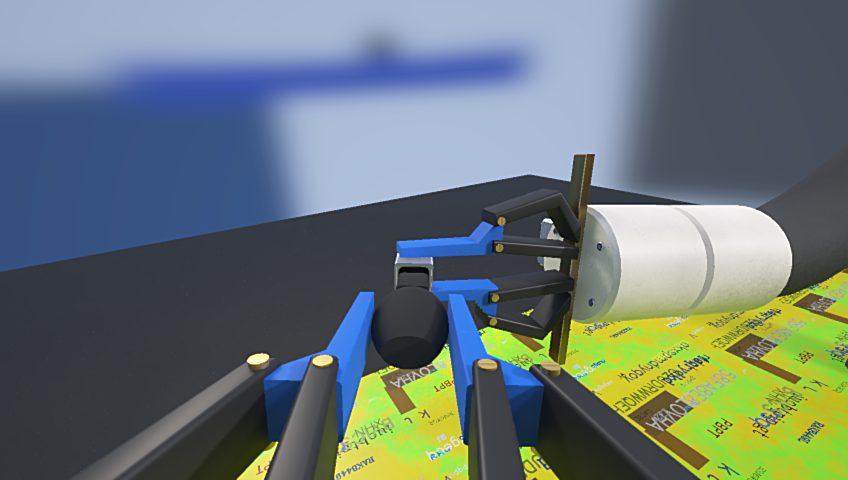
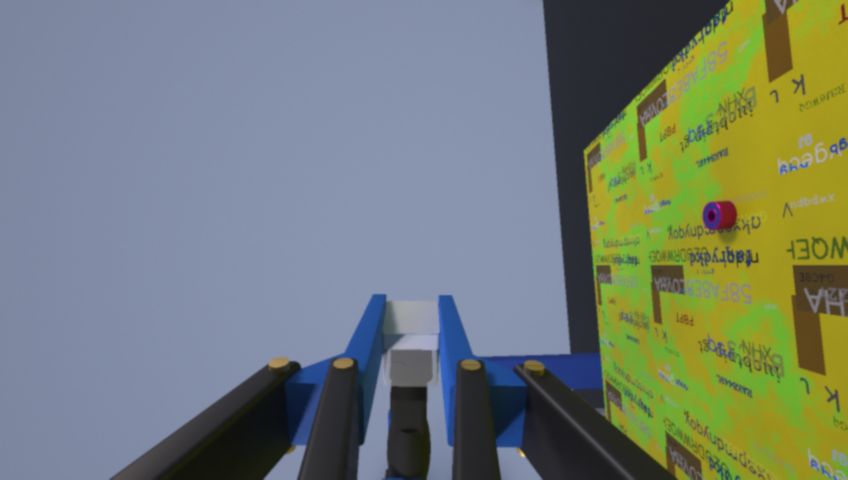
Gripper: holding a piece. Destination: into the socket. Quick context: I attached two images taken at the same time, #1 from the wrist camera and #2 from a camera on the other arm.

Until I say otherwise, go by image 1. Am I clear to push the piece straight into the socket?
Not yet. Move the piece 1 mm away from the viewer. Then slide it straight in.
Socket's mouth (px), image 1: (413, 281)
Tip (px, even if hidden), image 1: (413, 286)
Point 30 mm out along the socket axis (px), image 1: (412, 304)
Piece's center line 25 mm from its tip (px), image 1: (411, 306)
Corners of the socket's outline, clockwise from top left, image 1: (399, 267), (428, 268), (427, 295), (398, 295)
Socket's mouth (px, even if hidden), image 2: (411, 366)
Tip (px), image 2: (409, 386)
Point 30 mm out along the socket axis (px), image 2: (411, 419)
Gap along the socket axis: 10 mm
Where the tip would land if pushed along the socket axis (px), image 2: (409, 366)
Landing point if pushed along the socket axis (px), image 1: (413, 280)
